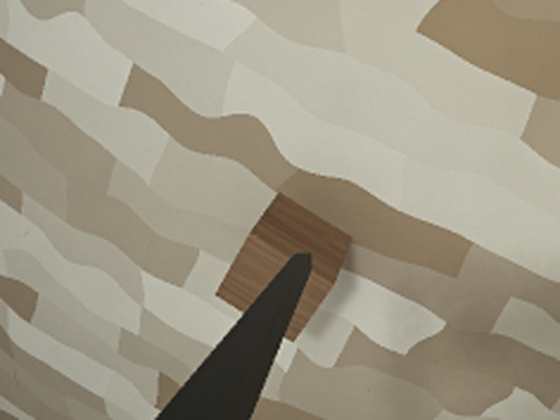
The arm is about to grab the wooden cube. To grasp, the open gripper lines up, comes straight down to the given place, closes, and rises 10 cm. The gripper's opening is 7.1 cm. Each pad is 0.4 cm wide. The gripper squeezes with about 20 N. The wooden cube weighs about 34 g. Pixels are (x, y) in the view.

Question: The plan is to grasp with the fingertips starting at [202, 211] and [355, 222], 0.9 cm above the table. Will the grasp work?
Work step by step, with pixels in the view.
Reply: Way in: clear.
The fingers overlap it by 2.9 cm from their tips.
They meet a corner or a slope.
That's too steep for friction to hold.
Answer: No.
